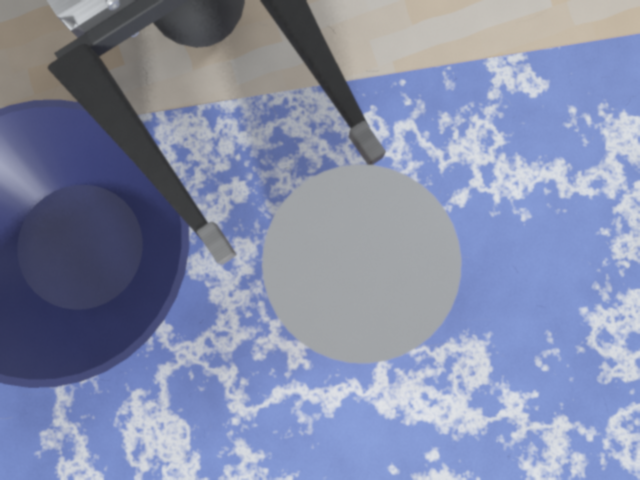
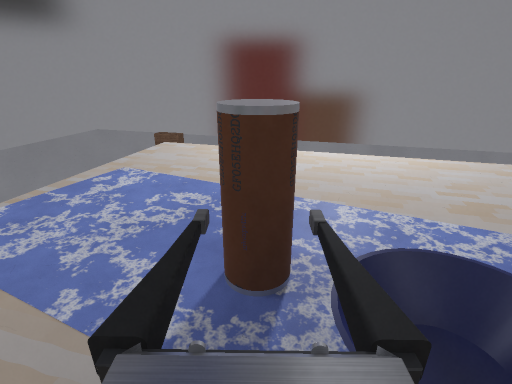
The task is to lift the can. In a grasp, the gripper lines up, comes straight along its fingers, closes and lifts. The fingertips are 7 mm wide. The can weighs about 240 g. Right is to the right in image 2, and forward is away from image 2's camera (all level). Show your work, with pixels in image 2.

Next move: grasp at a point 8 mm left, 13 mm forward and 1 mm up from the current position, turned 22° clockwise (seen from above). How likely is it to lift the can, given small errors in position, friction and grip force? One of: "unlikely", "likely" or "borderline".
Open fingertips: (206, 199) and (292, 214)
Their height above the table: 68 mm
Way in: clear.
The fingers overlap it by 8 mm from their tips.
They meet a corner or a slope.
That's too steep for friction to hold.
Answer: unlikely
